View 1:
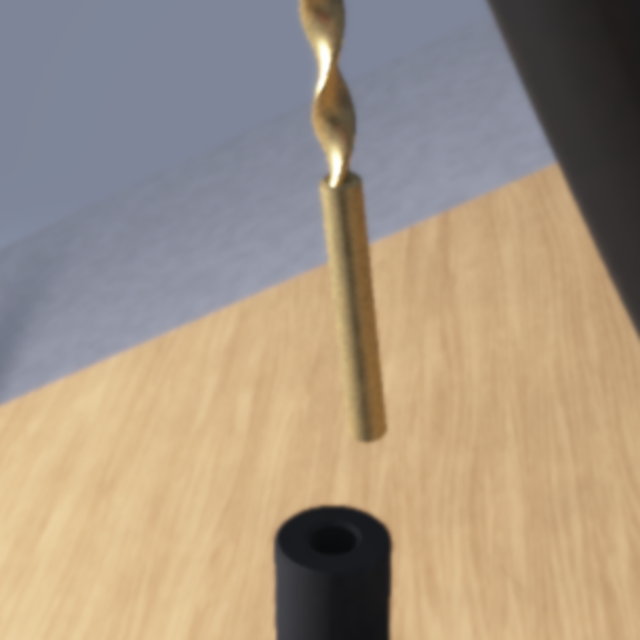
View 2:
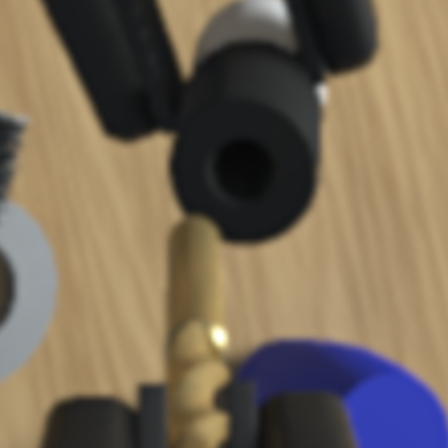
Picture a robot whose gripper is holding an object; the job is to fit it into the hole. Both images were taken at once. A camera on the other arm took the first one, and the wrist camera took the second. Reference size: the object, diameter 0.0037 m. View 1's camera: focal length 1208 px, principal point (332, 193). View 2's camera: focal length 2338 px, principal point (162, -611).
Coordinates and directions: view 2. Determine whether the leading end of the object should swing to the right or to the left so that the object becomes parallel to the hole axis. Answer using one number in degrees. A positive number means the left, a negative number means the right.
-3

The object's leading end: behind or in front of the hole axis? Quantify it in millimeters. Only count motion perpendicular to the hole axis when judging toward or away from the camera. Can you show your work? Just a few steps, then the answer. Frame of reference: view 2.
View 2: leading end at (192, 242), hole at (243, 171)
View 1: leading end at (368, 433), hole at (333, 537)
Let g be the gap along the axis, d the offset away from view 2's camera, and s the offset to the right in view 2
s ≈ -2.8 mm
In view 2 it looks 5.3 mm out along the axis: 0.31 g + 0.95 d + 0.02 s = 5.3
In view 1 it looks 9.6 mm out along the axis: 0.81 g + 0.52 d + 0.28 s = 9.6
Solving: g = 11.6 mm, d = 1.8 mm
Final answer: 1.8 mm behind

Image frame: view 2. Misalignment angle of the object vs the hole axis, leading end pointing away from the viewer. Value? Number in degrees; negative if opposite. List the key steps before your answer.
Leading end at (192, 242)
30 mm back along its center line: (196, 367)
If it were straight, that would be at (157, 421)
The difference has a component of 58.8 px toward the viewer
At about 17.01 px/mm, that's 58.8 / 17.01 = 3.5 mm
Its rear end leans asin(3.5 / 30) = 7° that way, so its leading end points away from the viewer
Final answer: 7
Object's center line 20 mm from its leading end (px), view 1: (348, 248)
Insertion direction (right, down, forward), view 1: [0.00, 0.94, 0.34]
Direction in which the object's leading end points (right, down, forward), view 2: [0.01, 0.12, 0.99]
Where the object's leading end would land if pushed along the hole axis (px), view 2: (203, 188)
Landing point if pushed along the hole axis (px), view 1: (366, 535)

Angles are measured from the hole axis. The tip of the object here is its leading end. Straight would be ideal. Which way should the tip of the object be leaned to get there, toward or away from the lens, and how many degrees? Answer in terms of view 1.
Toward the lens, 4°

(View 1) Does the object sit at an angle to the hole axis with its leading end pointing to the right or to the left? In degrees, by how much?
6° right
